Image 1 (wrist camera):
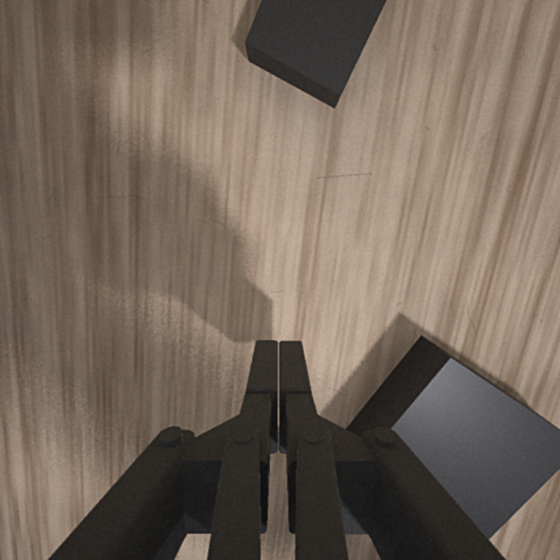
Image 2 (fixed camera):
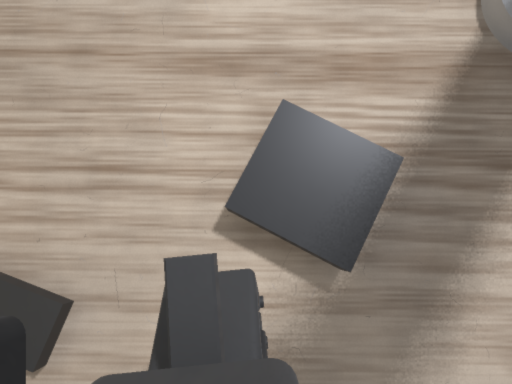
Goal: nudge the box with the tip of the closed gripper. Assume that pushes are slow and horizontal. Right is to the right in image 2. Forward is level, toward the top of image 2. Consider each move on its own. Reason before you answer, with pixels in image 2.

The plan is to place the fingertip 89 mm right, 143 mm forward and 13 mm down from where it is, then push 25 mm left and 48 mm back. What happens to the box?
Center of mass: (312, 185)
Path: (384, 91) to (348, 163)
Looking along the push, its line passes 14 mm left of the center of mass.
Pushing on the left turns it clockwise.
Answer: It slides, and turns clockwise by about 10° (seen from above).

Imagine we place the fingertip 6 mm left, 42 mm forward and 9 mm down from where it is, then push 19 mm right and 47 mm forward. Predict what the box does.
Center of mass: (312, 185)
Path: (233, 251) to (265, 171)
Looking along the push, its line passes 29 mm left of the center of mass.
Pushing on the left turns it clockwise.
Answer: It slides, and turns clockwise by about 35° (seen from above).

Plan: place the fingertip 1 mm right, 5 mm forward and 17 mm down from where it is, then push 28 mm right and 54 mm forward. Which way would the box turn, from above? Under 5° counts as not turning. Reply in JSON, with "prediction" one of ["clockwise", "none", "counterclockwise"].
Center of mass: (312, 185)
Path: (245, 314) to (292, 222)
The line of the push goes through the center of mass.
That leaves almost no lever to turn it.
Answer: {"prediction": "none"}

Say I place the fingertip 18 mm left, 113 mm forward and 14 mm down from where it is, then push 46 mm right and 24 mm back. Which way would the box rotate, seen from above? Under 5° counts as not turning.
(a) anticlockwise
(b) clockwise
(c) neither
Center of mass: (312, 185)
Path: (216, 137) to (290, 174)
Looking along the push, its line passes 1 mm left of the center of mass.
That leaves almost no lever to turn it.
Answer: c

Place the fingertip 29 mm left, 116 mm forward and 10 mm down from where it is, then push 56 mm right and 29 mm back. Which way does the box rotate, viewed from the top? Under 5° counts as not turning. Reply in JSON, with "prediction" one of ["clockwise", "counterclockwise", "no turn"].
Center of mass: (312, 185)
Path: (198, 129) to (289, 175)
Looking along the push, its line passes 1 mm right of the center of mass.
That leaves almost no lever to turn it.
Answer: {"prediction": "no turn"}
